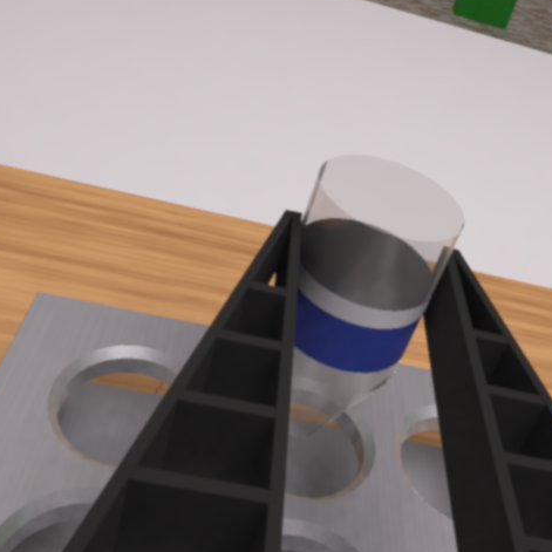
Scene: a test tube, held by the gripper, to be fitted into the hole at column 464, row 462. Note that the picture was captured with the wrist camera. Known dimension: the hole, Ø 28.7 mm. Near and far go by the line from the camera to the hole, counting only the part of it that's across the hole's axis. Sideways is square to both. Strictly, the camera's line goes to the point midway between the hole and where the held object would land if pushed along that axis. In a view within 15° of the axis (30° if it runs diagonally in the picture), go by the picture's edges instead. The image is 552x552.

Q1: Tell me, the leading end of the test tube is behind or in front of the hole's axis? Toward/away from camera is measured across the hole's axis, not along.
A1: In front
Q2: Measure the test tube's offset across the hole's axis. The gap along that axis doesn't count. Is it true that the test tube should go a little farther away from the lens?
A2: Yes
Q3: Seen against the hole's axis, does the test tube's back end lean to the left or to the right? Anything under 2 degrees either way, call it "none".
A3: none
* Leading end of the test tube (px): (298, 425)
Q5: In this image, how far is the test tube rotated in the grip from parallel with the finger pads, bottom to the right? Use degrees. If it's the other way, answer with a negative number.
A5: -1.9
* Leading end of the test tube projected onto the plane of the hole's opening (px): (296, 431)
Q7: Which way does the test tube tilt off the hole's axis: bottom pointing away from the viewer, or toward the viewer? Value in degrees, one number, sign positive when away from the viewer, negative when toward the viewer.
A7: -1.6
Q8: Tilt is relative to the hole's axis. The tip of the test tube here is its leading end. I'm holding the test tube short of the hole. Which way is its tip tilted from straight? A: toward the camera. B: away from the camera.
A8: A
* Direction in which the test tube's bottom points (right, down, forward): [-0.30, 0.84, 0.46]
